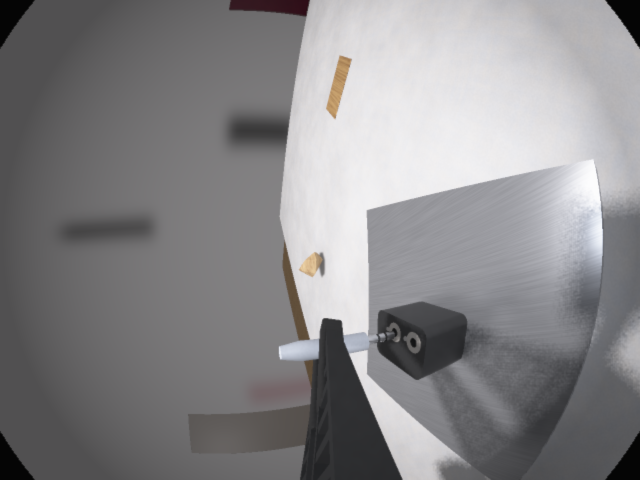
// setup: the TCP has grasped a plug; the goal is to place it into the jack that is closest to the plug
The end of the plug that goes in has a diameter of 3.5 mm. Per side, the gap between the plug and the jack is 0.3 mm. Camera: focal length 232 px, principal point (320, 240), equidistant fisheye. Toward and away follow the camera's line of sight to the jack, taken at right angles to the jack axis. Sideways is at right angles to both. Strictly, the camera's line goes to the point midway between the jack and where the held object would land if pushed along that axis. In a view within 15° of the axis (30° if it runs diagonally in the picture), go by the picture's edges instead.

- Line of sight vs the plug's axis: 55°
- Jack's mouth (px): (394, 332)
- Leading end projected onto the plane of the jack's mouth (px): (396, 334)
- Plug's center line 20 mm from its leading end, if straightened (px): (350, 345)
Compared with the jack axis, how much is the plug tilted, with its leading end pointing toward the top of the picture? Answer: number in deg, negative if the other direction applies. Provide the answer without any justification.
-2
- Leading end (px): (393, 334)
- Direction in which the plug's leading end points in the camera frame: [0.95, 0.01, 0.33]
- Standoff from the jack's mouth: 1.5 mm
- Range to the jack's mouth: 10.2 cm
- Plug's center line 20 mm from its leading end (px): (350, 343)
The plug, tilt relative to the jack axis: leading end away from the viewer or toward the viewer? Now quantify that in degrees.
2° away
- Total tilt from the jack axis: 3°
